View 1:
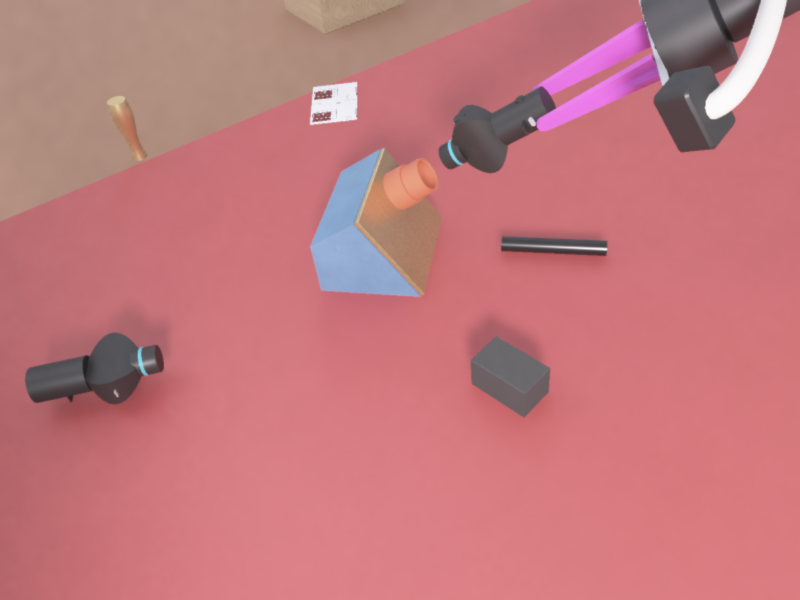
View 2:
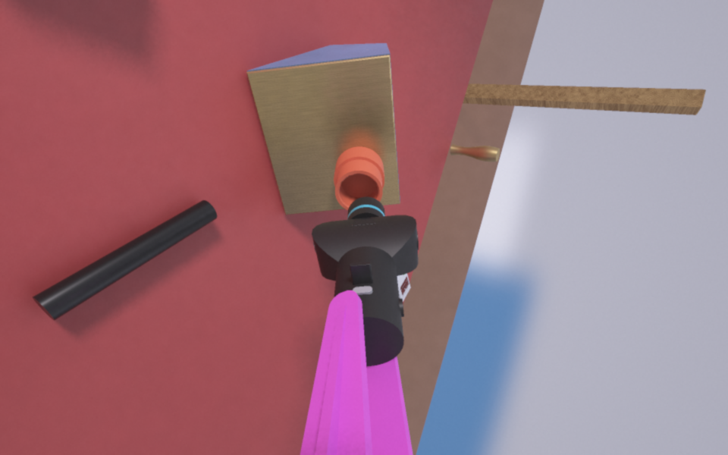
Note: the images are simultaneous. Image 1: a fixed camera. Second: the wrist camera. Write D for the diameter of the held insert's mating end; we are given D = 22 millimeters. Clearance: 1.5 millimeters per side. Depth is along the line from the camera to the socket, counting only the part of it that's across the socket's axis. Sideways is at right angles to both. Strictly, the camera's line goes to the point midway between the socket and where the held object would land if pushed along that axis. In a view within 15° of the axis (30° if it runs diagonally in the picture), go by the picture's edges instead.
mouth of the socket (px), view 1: (427, 174)
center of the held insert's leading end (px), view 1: (445, 158)
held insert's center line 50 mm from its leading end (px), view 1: (497, 130)
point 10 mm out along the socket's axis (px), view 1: (437, 169)
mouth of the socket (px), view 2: (358, 192)
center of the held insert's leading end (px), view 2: (366, 212)
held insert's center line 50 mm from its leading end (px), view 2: (366, 265)
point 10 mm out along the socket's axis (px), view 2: (358, 200)
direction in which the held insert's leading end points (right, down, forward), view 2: [0.00, -0.56, 0.83]
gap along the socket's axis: 22 mm
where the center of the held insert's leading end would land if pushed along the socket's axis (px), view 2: (366, 194)
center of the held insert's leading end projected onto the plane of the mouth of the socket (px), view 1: (425, 168)
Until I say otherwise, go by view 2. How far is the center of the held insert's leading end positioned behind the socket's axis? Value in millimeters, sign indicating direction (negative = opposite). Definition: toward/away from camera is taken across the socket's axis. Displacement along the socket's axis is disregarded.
+2
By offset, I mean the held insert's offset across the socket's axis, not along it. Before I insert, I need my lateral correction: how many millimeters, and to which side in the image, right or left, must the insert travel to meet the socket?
5 mm, left
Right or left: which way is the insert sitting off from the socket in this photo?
right
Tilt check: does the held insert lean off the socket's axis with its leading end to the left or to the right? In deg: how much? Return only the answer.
0 deg
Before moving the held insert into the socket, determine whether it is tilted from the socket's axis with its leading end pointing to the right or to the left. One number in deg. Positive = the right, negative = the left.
0
